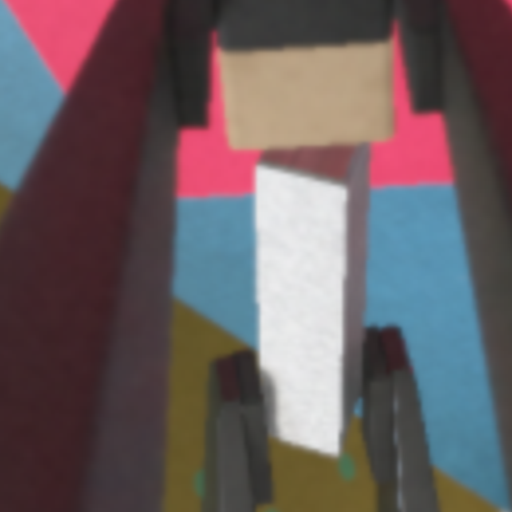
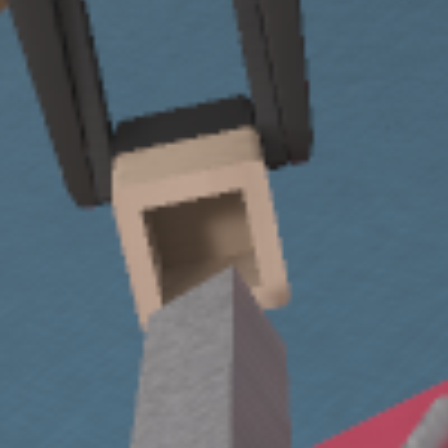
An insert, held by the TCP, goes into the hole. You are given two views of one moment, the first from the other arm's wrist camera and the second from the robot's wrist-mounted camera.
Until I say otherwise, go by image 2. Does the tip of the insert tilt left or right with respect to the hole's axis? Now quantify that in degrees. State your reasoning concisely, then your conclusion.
Tip at (217, 329)
20 mm back along its center line: (213, 422)
If it were straight, that would be at (226, 420)
The difference has a component of 12.5 px left
At about 13.12 px/mm, that's 12.5 / 13.12 = 1.0 mm
Its back end leans asin(1.0 / 20) = 3° that way, so its tip points right
Answer: 3° right
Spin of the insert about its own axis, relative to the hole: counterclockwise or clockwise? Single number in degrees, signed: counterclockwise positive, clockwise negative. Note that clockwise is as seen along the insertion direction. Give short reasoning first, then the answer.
Across its tip, its midline runs from (179, 351) to (255, 306)
Matched to the hole, that would run from (173, 337) to (261, 320)
So it's rolled about 21° counterclockwise
Answer: 21
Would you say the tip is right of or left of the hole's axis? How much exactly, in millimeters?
0.7 mm right
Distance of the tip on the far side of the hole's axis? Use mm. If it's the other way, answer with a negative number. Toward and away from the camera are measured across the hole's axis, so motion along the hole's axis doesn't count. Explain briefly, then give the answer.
Image 2: tip at (217, 329), hole at (202, 248)
Image 1: tip at (314, 139), hole at (308, 84)
Let g be the gap along the axis, d the offset away from image 2's camera, and s the offset to the right in image 2
s ≈ 0.7 mm
In image 2 it looks 6.9 mm out along the axis: 0.31 g + 0.95 d - 0.01 s = 6.9
In image 1 it looks 5.0 mm out along the axis: 0.69 g - 0.72 d - 0.08 s = 5.0
Solving: g = 11.1 mm, d = 3.6 mm
Answer: 3.6
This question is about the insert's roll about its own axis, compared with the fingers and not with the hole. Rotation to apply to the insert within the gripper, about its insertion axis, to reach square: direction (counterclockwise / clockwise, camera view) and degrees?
clockwise, 29°
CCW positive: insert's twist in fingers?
+29°
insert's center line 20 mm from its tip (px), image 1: (313, 275)
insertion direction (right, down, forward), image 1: [-0.06, -0.75, -0.65]
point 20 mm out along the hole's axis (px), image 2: (208, 325)
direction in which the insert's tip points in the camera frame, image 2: [0.03, -0.45, 0.89]
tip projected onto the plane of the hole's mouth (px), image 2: (213, 286)
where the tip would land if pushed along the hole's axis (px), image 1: (309, 53)
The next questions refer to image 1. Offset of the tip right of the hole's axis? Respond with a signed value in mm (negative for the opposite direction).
0.3
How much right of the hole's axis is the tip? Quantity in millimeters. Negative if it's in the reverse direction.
0.3
